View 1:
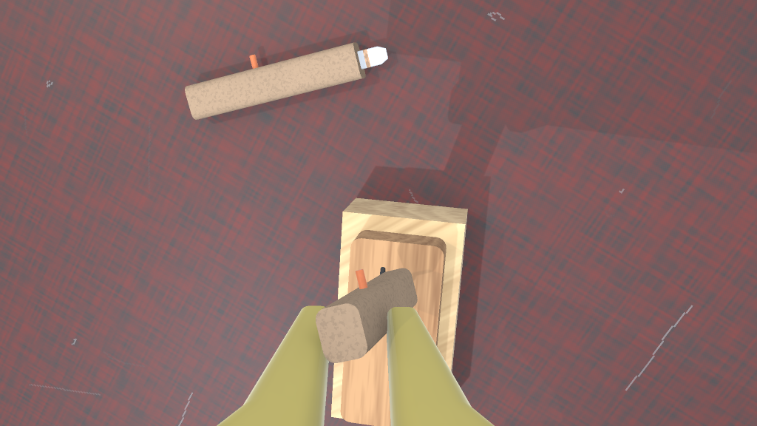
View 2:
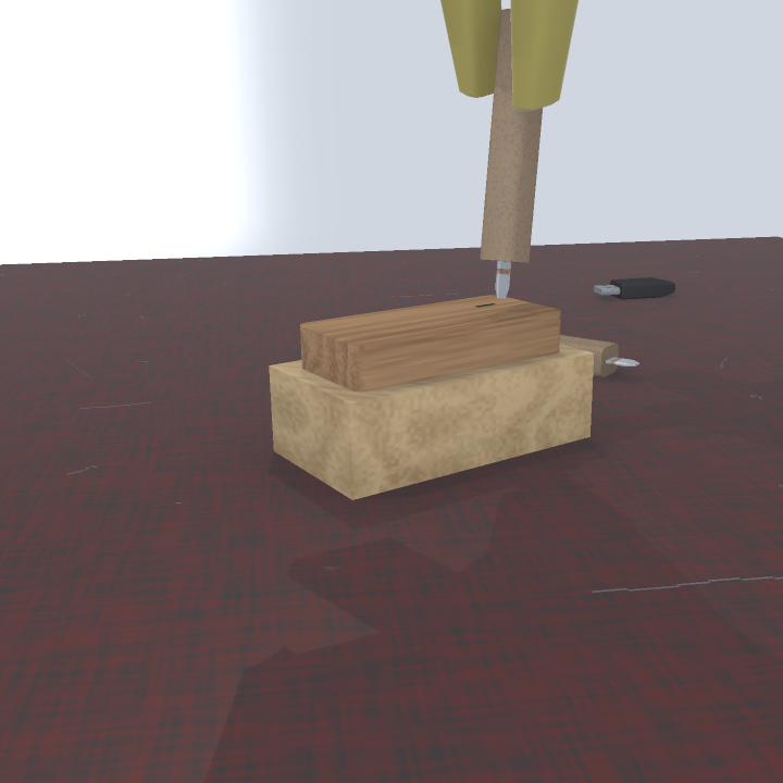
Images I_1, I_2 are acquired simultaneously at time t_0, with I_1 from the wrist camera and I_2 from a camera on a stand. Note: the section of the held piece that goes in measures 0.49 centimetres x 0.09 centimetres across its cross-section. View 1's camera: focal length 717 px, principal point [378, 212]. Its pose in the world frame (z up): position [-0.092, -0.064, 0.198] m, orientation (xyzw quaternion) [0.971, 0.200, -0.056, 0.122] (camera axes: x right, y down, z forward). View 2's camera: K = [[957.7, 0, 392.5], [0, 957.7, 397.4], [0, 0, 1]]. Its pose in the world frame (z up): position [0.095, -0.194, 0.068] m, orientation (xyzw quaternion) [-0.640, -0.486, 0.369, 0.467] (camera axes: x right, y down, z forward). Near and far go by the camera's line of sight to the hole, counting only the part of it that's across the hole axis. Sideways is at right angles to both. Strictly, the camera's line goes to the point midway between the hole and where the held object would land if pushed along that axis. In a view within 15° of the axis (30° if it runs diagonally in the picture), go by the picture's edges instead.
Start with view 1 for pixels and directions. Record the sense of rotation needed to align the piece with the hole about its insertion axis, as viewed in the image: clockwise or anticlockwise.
clockwise
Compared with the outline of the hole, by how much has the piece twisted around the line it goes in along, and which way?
Anticlockwise, 20°.
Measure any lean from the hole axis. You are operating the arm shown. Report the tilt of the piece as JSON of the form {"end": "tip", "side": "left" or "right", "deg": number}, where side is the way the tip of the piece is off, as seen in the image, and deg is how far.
{"end": "tip", "side": "right", "deg": 7}
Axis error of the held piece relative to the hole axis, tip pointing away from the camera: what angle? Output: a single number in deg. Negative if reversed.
+7
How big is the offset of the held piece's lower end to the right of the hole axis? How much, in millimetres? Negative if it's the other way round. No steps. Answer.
+5.8
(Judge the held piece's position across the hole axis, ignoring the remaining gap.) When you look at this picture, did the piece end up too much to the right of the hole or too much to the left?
right
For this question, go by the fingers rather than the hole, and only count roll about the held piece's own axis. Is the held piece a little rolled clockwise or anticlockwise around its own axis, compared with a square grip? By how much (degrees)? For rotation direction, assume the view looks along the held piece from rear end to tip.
Anticlockwise, 15°
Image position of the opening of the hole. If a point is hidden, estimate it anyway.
[382, 277]
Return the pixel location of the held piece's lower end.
[404, 284]
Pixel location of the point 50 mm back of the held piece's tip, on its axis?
[351, 325]
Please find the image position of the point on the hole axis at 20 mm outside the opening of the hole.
[368, 303]
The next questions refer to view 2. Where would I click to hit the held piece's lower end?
[501, 298]
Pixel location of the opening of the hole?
[485, 305]
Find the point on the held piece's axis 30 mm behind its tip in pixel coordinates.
[514, 150]
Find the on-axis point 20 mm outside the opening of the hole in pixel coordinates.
[486, 210]
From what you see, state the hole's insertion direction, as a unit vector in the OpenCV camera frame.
[0.02, 0.96, 0.29]
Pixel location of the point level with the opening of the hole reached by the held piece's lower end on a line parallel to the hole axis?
[501, 310]
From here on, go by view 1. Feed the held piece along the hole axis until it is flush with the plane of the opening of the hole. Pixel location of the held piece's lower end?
[405, 281]
